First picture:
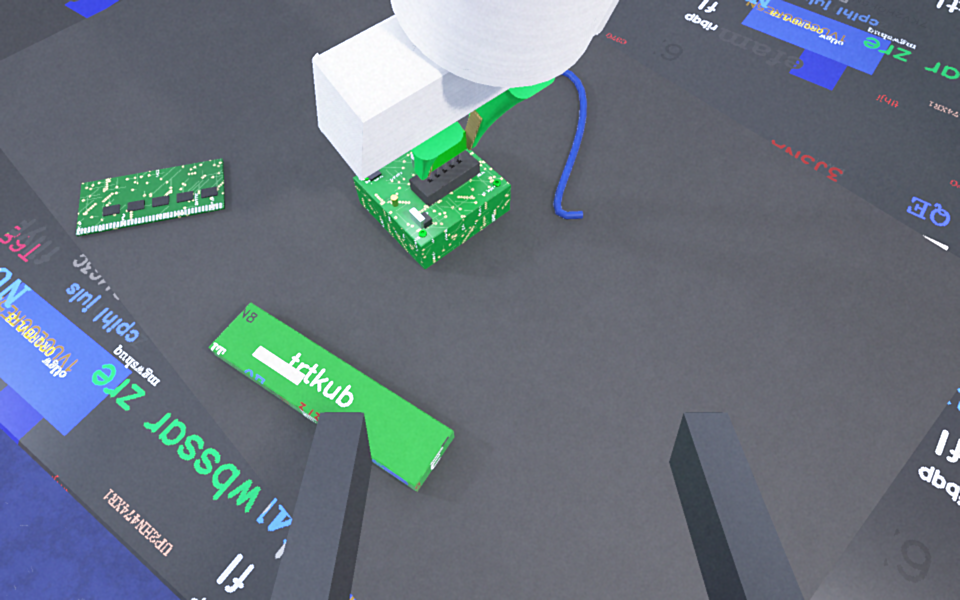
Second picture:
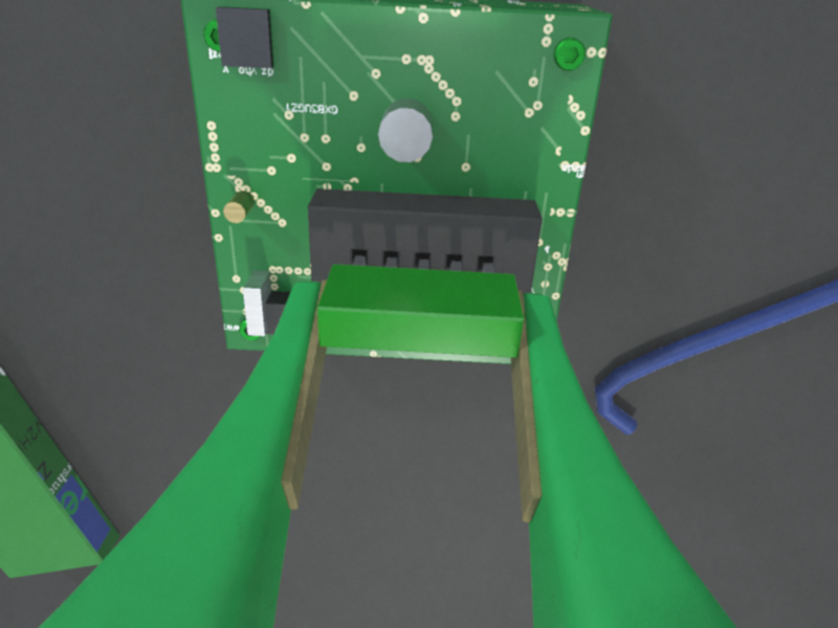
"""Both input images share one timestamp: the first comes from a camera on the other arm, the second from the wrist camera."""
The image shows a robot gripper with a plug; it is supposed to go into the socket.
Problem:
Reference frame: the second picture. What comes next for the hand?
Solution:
It's lined up and straight, so push it straight in.
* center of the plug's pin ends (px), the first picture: [444, 168]
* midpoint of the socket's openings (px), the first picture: [444, 170]
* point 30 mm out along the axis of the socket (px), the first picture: [440, 129]
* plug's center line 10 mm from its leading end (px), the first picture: [443, 155]
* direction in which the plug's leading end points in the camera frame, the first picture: [0.02, 0.49, 0.87]
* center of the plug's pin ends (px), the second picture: [424, 263]
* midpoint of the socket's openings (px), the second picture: [422, 260]
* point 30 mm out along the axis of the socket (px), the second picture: [416, 367]
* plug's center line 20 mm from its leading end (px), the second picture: [419, 329]
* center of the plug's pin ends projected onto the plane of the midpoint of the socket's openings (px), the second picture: [424, 260]
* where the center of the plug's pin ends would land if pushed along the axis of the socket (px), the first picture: [445, 170]
